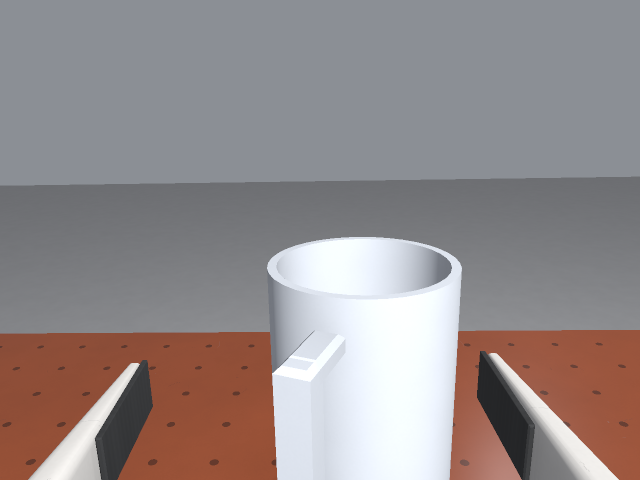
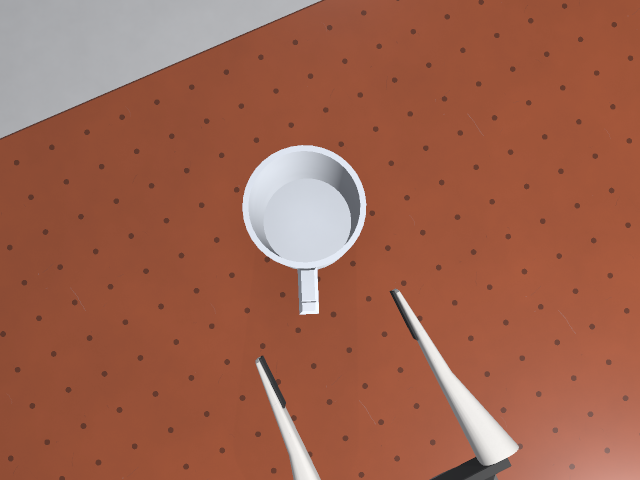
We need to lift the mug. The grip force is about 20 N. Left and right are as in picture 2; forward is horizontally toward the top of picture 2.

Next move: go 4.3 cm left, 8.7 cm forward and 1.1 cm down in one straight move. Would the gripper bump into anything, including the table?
Yes.
